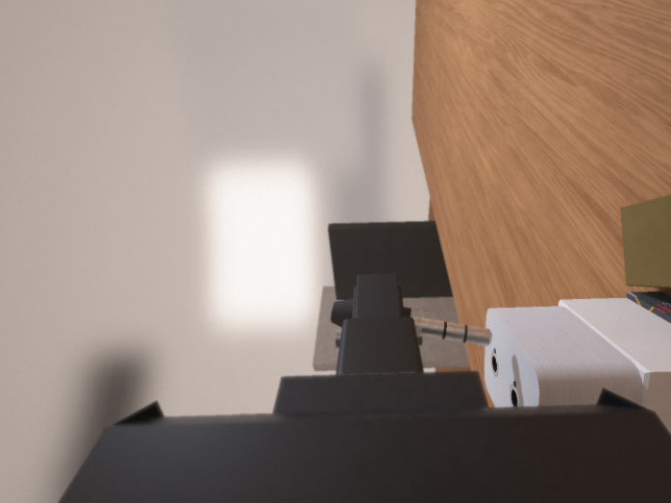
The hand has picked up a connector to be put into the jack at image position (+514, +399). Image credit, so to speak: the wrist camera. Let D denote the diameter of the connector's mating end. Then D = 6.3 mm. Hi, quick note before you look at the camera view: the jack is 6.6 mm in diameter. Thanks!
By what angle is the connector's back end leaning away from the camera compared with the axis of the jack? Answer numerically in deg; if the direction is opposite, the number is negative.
2
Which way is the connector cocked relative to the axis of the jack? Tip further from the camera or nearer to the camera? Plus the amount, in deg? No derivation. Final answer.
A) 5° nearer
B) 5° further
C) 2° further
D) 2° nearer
D
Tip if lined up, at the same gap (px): [493, 399]
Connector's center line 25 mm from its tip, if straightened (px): [422, 339]
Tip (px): [490, 337]
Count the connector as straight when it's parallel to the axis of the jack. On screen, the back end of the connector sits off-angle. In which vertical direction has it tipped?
Up
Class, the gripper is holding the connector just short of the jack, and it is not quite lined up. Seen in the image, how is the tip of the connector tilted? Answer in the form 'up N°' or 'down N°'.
down 11°
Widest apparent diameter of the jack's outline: 20 px
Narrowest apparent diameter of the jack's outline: 6 px
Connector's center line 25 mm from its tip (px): [422, 326]
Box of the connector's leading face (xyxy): [489, 331, 492, 344]
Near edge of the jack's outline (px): [517, 399]
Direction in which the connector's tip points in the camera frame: [0.99, 0.15, -0.09]
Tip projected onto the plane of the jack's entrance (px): [511, 337]
